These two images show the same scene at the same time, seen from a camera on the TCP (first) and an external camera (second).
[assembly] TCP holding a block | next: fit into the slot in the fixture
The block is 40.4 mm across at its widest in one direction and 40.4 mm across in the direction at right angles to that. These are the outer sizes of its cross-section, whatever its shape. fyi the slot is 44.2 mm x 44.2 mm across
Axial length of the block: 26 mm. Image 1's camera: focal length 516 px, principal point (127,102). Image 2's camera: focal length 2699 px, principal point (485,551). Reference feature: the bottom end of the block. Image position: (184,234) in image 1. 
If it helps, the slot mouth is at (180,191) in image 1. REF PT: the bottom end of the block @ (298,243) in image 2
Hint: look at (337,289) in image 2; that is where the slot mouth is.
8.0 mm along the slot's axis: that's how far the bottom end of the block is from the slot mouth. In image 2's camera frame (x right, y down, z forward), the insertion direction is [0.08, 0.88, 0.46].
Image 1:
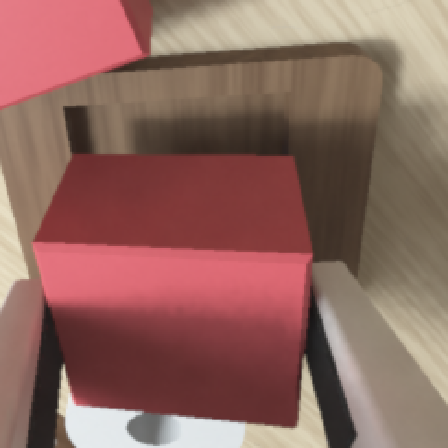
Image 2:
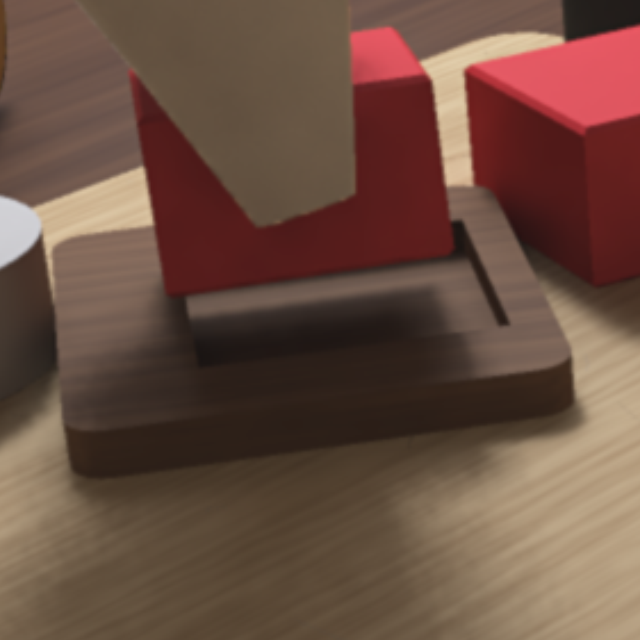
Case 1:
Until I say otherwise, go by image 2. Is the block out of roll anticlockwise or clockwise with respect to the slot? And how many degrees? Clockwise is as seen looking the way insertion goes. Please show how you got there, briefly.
Across its leading end, its midline runs from (167,263) to (429,223)
Matched to the slot, that would run from (167,263) to (429,223)
So it's rolled about 0°
=> 0°

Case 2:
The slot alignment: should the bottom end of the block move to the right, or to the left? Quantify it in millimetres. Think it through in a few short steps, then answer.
Leading end at (298,243), slot at (337,289)
Gap along the axis ≈ 8.0 mm
Pushed straight in, it lands at (304,294)
Its miss has a component of 32.9 px to the left
Scale that way ≈ 6.82 px/mm
Offset = 32.9 / 6.82 = 4.8 mm
=> Right, 4.8 mm

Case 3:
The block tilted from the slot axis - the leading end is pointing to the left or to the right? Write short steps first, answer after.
Leading end at (298,243)
10 mm back along its center line: (288,176)
If it were straight, that would be at (291,178)
The difference has a component of 2.2 px to the left
At about 6.97 px/mm, that's 2.2 / 6.97 = 0.3 mm
Its rear end leans asin(0.3 / 10) = 2° that way, so its leading end points to the right
=> Right

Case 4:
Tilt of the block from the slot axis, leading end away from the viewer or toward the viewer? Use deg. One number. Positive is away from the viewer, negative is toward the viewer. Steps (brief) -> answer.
If it were straight, the block would be seen about 69° from end-on
It's seen about 76° from end-on
Its rear end leans 76 - 69 = 7° away from the viewer, so its leading end points toward the viewer
=> -7

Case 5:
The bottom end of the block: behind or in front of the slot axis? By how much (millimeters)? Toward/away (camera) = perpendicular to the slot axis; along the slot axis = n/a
In front, 0.5 mm
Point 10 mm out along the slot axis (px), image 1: (182,222)
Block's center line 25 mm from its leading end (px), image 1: (173,342)
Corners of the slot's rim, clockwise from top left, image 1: (62,106), (290,91), (283,265), (92,271)
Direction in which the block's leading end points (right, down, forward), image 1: [0.16, -0.48, 0.86]
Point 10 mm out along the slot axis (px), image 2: (330,225)
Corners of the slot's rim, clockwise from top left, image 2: (178,256), (462,219), (511,325), (198,368)
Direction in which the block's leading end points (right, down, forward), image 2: [0.12, 0.92, 0.36]
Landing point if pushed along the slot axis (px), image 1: (182,209)

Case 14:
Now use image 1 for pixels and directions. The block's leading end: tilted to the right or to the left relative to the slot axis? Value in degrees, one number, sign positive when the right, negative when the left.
6

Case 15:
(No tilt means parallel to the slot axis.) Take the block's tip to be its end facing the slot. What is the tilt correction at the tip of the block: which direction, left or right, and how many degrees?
Left, 6°
